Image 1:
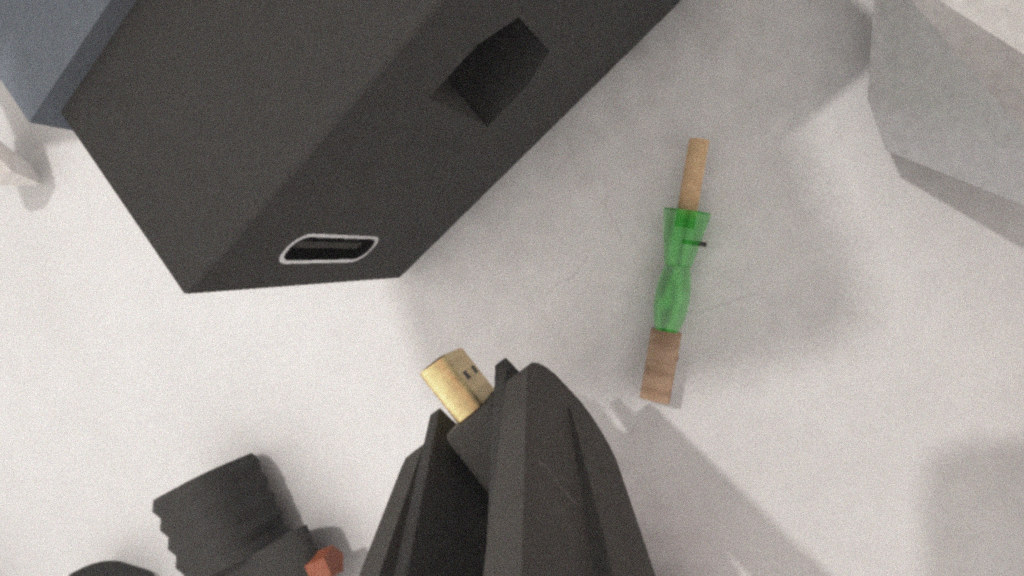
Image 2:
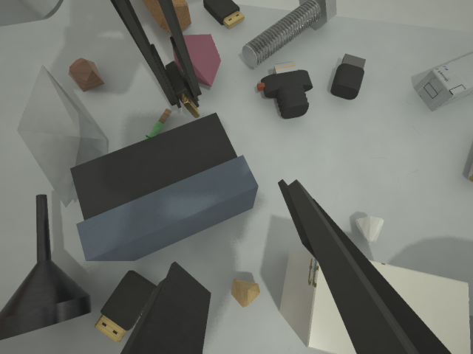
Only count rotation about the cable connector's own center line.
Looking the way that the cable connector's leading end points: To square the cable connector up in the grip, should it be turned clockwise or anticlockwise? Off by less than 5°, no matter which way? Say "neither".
anticlockwise
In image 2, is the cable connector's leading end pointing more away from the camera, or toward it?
toward
